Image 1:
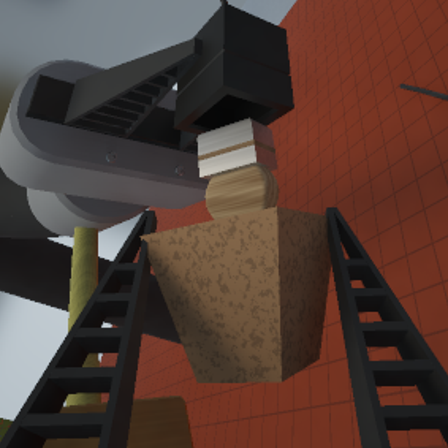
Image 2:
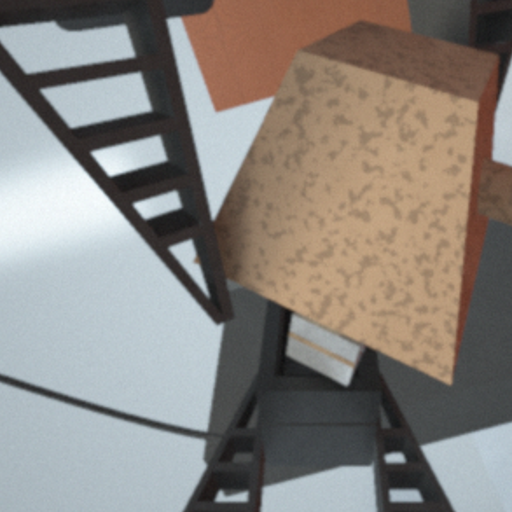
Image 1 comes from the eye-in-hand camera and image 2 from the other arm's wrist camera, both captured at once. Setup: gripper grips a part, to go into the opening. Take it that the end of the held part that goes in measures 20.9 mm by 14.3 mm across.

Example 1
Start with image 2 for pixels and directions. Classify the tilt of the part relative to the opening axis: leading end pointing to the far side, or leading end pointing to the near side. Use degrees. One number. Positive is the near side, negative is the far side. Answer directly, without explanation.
-1
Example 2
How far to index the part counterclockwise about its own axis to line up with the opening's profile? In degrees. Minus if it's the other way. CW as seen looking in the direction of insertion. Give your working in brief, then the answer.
Across its leading end, its midline runs from (308, 323) to (362, 349)
Matched to the opening, that would run from (305, 333) to (364, 338)
So it's rolled about 25° clockwise
Answer: 25
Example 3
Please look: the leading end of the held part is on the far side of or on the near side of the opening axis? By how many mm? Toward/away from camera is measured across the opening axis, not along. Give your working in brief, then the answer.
Image 2: leading end at (335, 336), opening at (318, 327)
Image 1: leading end at (234, 131), opening at (231, 118)
Let g be the gap along the axis, d the offset away from image 2's camera, and s the offset to the right in image 2
s ≈ 3.9 mm
In image 2 it looks -1.9 mm out along the axis: 0.63 g + 0.78 d - 0.02 s = -1.9
In image 1 it looks 4.2 mm out along the axis: 0.89 g - 0.38 d + 0.25 s = 4.2
Solving: g = 2.0 mm, d = -3.9 mm
Answer: near side, 3.9 mm
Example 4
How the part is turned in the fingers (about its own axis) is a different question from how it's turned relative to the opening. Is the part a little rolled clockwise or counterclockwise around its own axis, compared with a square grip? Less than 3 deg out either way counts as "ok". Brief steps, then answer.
Across its leading end, its midline runs from (308, 323) to (362, 349)
Square in the fingers, that would run from (319, 314) to (353, 359)
So it's rolled about 31° counterclockwise
Answer: counterclockwise
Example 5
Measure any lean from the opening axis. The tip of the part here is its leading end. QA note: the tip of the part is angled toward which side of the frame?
Left
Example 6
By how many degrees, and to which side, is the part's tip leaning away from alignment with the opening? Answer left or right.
8 degrees, left
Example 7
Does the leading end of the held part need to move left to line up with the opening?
yes
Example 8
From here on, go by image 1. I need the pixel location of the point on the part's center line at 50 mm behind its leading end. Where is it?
(253, 303)
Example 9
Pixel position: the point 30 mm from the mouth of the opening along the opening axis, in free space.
(231, 213)
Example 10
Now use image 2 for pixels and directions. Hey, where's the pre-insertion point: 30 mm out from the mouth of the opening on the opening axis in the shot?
(318, 229)
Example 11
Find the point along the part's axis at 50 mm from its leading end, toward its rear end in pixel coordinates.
(384, 145)
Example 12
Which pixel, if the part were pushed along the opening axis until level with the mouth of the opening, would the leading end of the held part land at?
(335, 341)
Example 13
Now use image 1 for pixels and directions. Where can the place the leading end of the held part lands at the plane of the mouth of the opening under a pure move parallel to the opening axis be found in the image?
(234, 126)
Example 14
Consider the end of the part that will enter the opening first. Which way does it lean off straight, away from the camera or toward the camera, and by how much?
Toward the camera, 6°
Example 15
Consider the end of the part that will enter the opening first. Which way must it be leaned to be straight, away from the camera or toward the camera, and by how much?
Away from the camera, 6°
